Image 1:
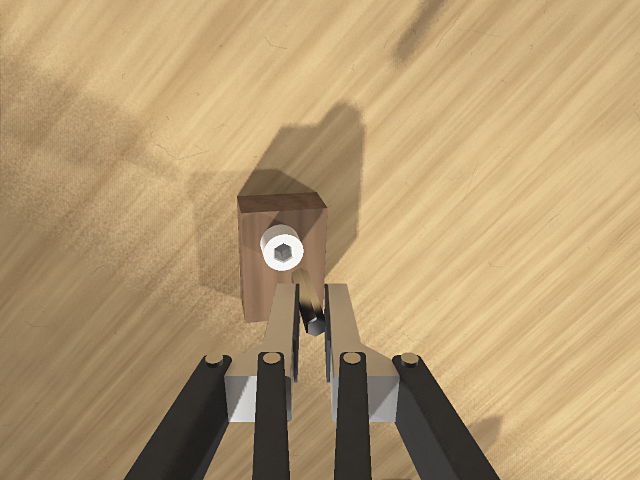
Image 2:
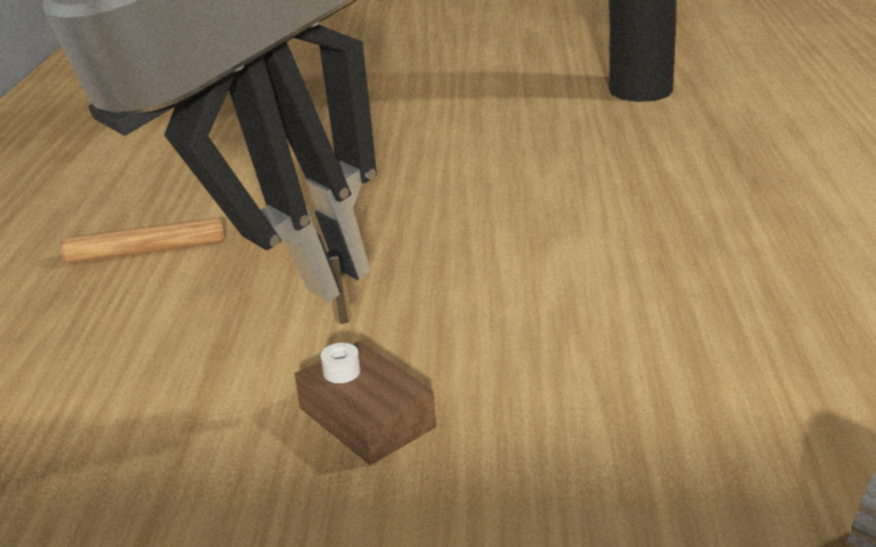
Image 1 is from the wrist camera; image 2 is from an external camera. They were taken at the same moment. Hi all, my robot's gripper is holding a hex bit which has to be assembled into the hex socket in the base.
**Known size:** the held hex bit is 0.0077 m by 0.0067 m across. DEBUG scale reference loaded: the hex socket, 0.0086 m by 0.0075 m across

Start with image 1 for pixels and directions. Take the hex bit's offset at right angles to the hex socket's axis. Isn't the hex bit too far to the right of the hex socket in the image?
Yes
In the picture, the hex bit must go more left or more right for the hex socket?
More left
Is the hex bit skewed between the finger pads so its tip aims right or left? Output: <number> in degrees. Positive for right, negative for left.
-10.4
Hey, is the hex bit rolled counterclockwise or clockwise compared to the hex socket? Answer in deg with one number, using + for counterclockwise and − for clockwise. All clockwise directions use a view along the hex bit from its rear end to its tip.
1.5
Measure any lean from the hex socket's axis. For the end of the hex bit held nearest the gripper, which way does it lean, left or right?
left
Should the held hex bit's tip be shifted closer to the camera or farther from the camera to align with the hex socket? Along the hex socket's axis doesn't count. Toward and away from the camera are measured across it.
closer
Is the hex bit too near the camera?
No
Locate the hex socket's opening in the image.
(283, 252)
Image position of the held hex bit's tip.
(299, 275)
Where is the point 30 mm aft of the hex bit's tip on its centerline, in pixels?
(313, 320)
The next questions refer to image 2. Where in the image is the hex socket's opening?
(339, 353)
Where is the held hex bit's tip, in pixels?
(343, 319)
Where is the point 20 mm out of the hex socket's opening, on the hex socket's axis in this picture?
(334, 316)
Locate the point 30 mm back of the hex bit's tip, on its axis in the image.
(334, 262)
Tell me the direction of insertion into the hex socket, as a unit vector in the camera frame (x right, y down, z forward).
[0.05, 0.86, 0.51]
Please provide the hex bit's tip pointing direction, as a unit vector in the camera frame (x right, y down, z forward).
[0.08, 0.84, 0.53]
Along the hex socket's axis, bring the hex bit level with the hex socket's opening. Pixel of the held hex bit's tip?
(347, 352)
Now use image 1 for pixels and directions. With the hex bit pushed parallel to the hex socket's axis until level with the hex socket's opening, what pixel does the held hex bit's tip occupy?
(291, 255)
